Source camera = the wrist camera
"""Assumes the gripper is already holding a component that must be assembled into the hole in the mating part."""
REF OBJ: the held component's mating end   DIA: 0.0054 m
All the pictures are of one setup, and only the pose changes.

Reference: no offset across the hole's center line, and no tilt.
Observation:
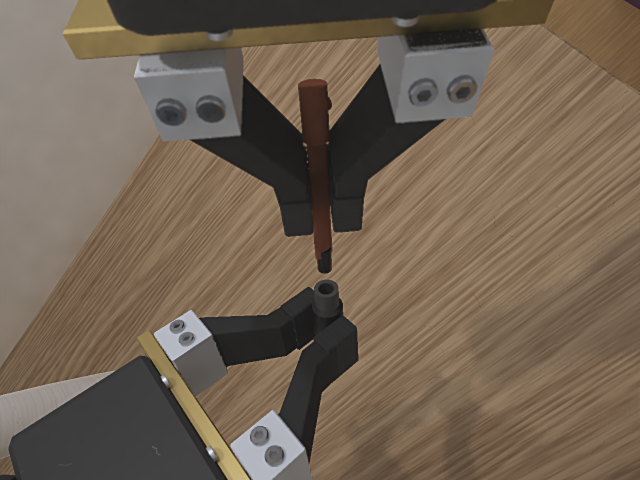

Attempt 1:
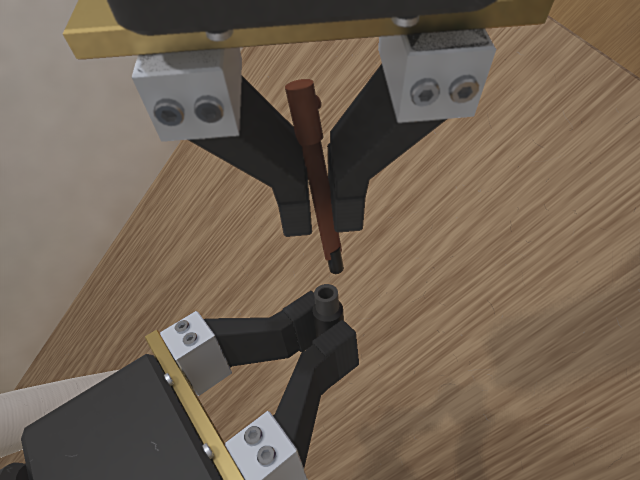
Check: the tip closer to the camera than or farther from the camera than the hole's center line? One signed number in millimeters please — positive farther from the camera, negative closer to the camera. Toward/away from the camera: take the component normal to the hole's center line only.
-1.6

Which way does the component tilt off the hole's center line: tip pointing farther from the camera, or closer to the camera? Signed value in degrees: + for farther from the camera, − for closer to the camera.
-1

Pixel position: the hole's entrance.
(325, 292)

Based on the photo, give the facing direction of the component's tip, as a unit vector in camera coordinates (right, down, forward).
[0.17, 0.77, 0.62]

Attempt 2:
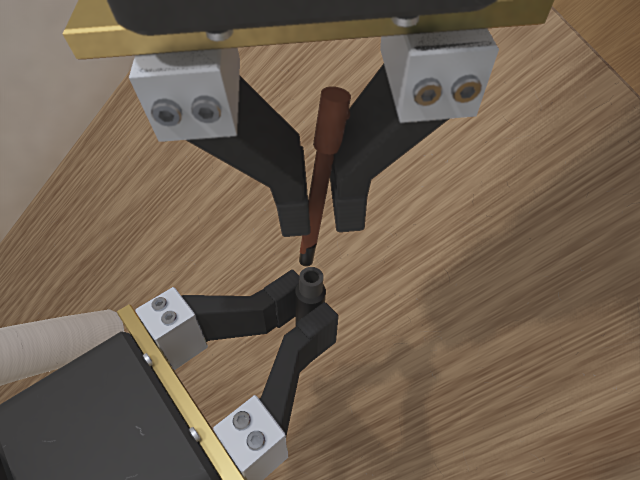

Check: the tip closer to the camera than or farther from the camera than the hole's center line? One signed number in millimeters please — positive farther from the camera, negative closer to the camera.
0.4

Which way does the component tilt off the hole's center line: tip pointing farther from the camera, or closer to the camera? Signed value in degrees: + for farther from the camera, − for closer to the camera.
0

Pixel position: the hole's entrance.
(311, 276)

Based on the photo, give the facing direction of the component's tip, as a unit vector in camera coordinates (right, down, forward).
[-0.14, 0.66, 0.74]
